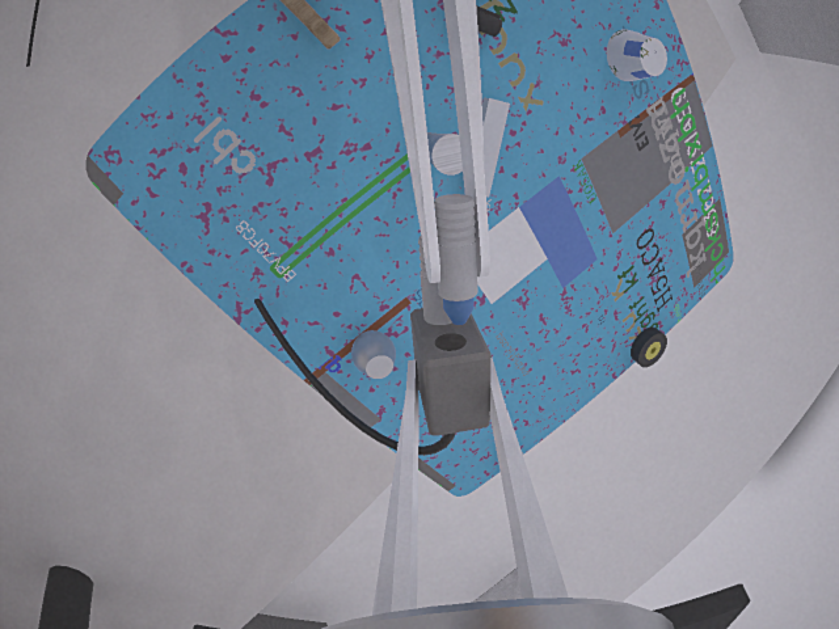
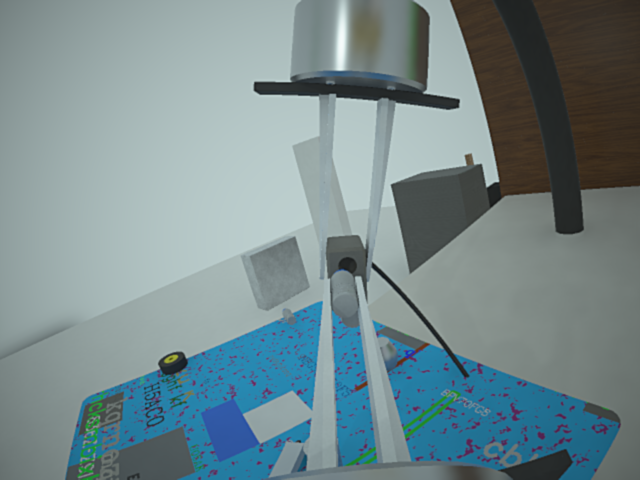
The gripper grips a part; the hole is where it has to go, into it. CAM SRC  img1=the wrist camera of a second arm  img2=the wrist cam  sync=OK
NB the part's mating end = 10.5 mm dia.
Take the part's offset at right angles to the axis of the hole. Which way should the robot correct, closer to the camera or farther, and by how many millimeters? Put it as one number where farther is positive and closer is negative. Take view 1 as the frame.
-4.0 mm

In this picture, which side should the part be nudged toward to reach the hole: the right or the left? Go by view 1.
It should be nudged toward the left.
